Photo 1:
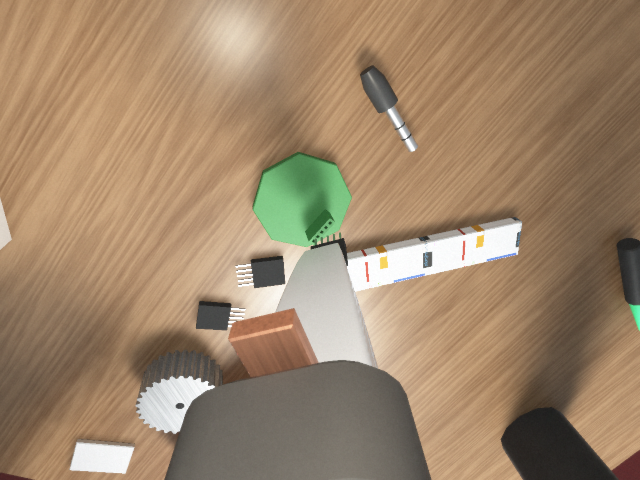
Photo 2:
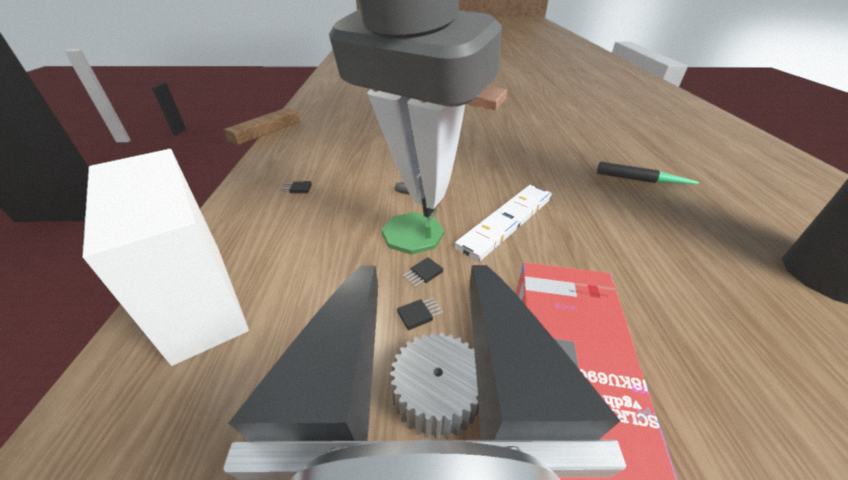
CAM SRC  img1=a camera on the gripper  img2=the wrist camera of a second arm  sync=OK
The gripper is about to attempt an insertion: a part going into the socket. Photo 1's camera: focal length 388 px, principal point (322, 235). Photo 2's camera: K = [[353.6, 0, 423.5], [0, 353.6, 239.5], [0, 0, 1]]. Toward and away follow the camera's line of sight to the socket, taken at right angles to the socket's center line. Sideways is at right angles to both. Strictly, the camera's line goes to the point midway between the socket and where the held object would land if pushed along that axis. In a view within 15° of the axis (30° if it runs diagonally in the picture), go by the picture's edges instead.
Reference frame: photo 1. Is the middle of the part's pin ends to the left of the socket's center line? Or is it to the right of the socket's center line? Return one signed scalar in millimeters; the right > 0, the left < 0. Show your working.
Tip at (327, 236), socket at (321, 232)
Gap along the axis ≈ 2.6 mm
Pushed straight in, it lands at (326, 234)
Its miss has a component of 3.7 px to the right
Scale that way ≈ 1.78 px/mm
Offset = 3.7 / 1.78 = 2.1 mm
Answer: +2.1

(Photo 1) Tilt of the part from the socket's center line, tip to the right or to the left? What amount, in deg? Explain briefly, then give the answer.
Tip at (327, 236)
10 mm back along its center line: (328, 246)
If it were straight, that would be at (331, 244)
The difference has a component of 3.8 px to the left
At about 1.87 px/mm, that's 3.8 / 1.87 = 2.0 mm
Its back end leans asin(2.0 / 10) = 12° that way, so its tip points to the right
Answer: 12 deg right

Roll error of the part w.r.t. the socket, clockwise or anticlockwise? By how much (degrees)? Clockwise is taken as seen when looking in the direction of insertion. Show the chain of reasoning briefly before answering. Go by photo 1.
Across its tip, its midline runs from (315, 239) to (340, 232)
Matched to the socket, that would run from (318, 244) to (337, 227)
So it's rolled about 31° clockwise
Answer: 31 deg clockwise

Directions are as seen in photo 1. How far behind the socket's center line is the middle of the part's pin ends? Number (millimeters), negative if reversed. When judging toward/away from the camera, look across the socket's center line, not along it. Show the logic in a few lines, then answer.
Photo 1: tip at (327, 236), socket at (321, 232)
Photo 2: tip at (432, 217), socket at (428, 220)
Let g be the gap along the axis, d the offset away from photo 1's camera, and s the offset to the right in photo 1
s ≈ 2.1 mm
In photo 1 it looks 3.4 mm out along the axis: 0.48 g + 0.88 d - 0.01 s = 3.4
In photo 2 it looks 2.5 mm out along the axis: 0.81 g - 0.26 d + 0.53 s = 2.5
Solving: g = 2.5 mm, d = 2.5 mm
Answer: +2.5

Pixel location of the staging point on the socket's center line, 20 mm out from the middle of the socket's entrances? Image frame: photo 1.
(329, 249)

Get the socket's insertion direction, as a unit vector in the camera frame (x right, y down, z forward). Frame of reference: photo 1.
[-0.20, -0.45, 0.87]

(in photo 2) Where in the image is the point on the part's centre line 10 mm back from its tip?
(431, 209)

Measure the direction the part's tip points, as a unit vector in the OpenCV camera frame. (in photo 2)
[0.09, 0.64, 0.76]

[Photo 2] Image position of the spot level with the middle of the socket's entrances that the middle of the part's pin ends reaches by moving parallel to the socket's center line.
(432, 220)

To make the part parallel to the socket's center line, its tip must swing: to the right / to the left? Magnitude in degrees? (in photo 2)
5 deg left

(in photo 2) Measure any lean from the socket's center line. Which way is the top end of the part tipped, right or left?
It's tipped left.
